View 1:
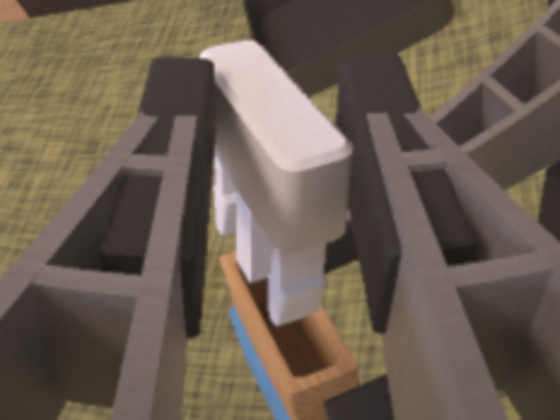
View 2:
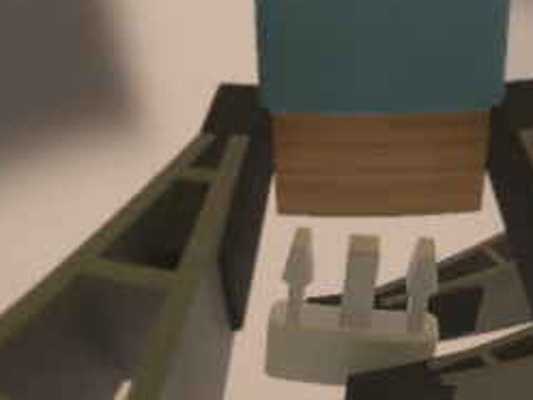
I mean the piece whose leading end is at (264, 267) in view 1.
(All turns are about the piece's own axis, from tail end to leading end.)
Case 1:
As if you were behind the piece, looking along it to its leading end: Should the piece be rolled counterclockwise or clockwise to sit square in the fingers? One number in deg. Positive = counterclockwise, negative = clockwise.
-22

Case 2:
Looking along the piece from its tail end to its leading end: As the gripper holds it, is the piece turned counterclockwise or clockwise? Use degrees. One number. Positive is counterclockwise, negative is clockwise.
22

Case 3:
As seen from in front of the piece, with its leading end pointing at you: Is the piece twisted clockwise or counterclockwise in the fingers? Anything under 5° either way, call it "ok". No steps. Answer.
clockwise
